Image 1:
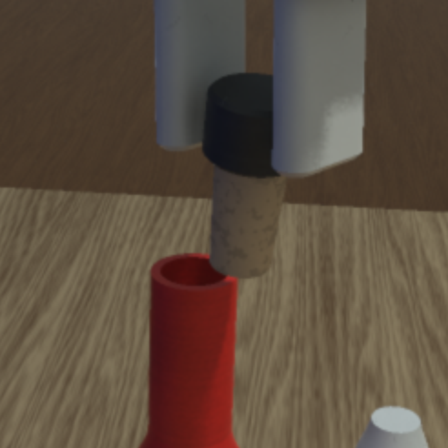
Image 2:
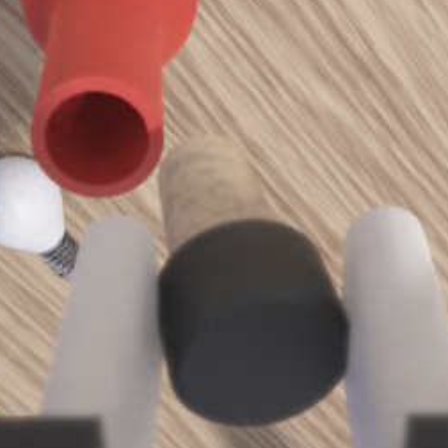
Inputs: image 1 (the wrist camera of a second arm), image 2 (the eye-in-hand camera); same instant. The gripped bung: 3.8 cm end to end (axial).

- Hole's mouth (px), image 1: [194, 271]
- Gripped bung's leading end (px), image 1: [240, 262]
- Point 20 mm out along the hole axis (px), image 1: [197, 183]
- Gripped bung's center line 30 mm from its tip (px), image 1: [255, 128]
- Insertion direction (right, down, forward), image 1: [-0.04, 0.95, 0.32]
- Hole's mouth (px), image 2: [97, 139]
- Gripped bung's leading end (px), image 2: [203, 175]
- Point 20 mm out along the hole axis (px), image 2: [90, 216]
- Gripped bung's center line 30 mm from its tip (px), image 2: [248, 320]
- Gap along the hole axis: 7.5 mm
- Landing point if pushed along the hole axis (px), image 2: [200, 149]
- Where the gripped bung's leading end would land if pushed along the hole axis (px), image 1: [238, 295]

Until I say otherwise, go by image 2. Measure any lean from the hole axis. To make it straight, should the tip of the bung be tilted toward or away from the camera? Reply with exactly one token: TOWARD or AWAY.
AWAY

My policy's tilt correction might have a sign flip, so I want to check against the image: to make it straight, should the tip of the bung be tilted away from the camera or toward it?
The tip should be tilted away from the camera.

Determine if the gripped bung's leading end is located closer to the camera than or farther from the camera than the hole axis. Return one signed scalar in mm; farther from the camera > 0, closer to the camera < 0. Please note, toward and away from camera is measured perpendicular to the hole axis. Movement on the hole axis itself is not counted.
1.5

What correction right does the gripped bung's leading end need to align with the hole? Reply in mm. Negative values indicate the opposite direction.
-14.4

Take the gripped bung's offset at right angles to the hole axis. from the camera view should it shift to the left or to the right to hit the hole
to the left

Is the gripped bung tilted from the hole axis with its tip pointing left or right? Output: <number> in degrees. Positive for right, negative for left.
-7

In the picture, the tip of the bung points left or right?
left

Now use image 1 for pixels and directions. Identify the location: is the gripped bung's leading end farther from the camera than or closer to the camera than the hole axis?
Closer

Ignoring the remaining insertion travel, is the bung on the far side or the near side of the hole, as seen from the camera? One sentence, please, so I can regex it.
It is on the near side.
